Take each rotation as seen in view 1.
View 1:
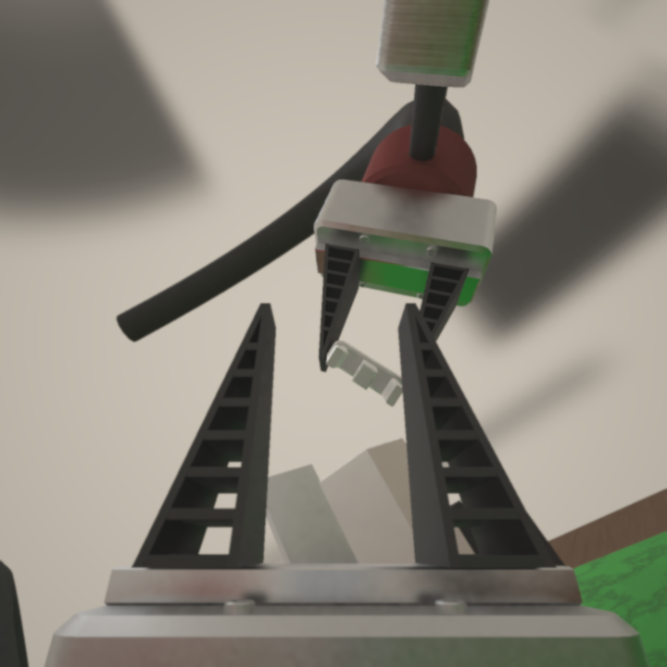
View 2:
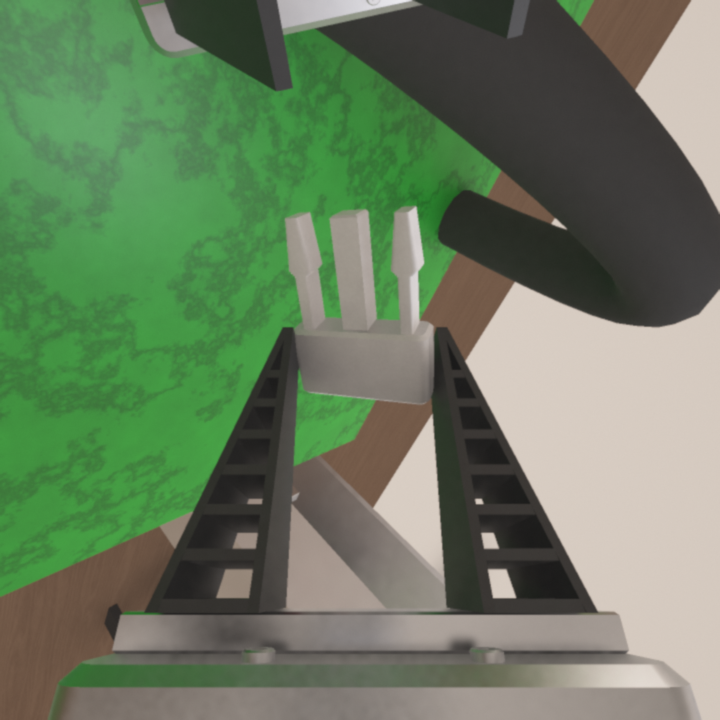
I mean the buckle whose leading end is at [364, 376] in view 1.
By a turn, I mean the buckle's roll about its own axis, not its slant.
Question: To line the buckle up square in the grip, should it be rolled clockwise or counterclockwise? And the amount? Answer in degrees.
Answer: 19° counterclockwise
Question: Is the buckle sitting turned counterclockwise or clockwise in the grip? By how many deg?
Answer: 19° clockwise
